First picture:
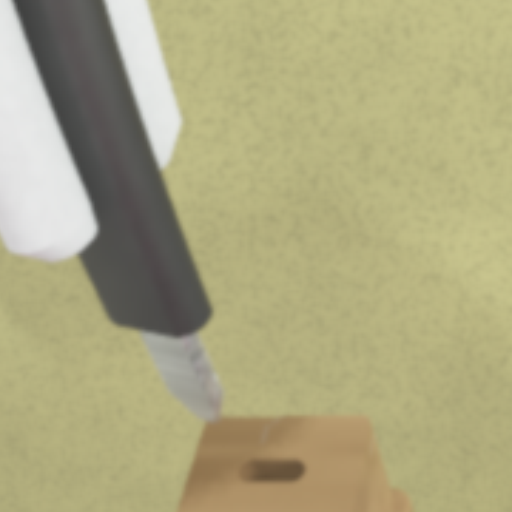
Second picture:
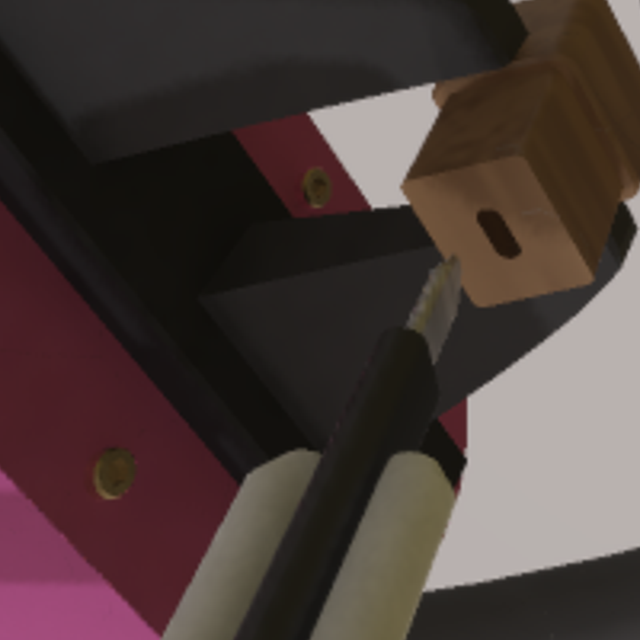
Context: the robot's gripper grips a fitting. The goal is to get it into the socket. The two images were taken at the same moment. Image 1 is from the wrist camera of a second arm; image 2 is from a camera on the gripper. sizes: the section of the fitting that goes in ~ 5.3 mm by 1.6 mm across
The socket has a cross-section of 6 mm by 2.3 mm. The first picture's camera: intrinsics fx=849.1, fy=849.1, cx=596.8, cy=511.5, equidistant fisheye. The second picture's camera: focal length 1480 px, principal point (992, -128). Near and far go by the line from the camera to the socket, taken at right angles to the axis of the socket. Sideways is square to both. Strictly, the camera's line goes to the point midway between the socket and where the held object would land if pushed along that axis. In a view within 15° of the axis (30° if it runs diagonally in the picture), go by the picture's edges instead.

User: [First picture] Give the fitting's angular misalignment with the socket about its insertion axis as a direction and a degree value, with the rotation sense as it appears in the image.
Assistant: clockwise 17 deg

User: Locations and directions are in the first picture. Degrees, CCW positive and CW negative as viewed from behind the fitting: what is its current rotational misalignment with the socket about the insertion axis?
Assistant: -17°

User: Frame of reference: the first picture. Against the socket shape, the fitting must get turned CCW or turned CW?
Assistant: CCW

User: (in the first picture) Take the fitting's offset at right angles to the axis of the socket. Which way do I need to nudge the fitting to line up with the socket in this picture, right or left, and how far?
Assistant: Right, 3 mm

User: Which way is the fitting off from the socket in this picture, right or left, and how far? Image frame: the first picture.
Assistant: Left, 3 mm
